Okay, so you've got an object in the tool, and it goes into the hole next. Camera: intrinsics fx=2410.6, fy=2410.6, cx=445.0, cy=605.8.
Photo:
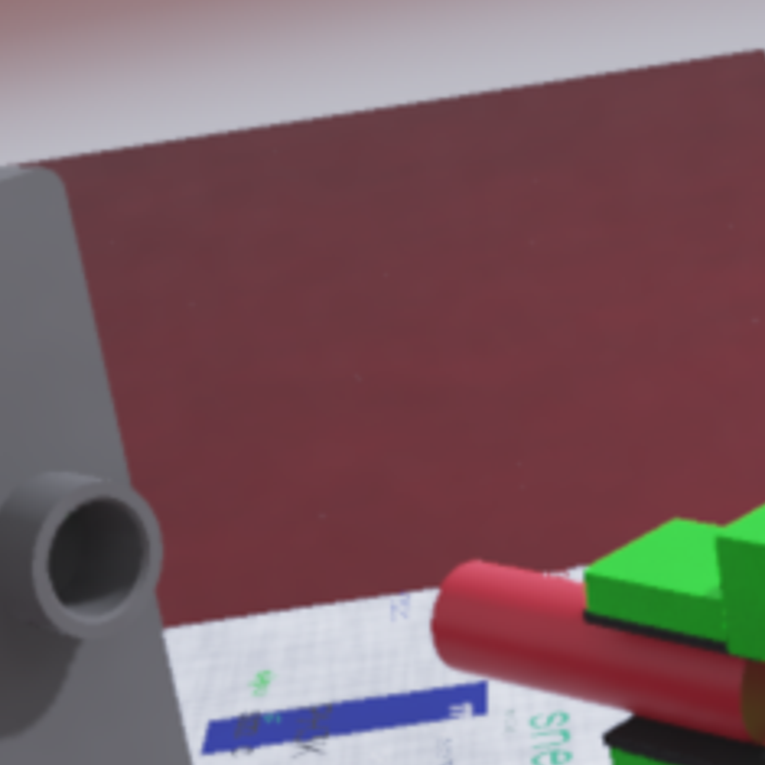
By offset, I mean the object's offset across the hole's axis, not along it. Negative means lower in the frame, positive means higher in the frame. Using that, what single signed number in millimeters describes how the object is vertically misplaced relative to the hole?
+4.4 mm
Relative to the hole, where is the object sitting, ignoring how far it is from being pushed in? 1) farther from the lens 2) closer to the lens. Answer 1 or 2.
1
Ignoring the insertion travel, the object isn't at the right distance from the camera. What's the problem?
It's too far from the camera.
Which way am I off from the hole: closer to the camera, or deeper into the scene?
Deeper into the scene.
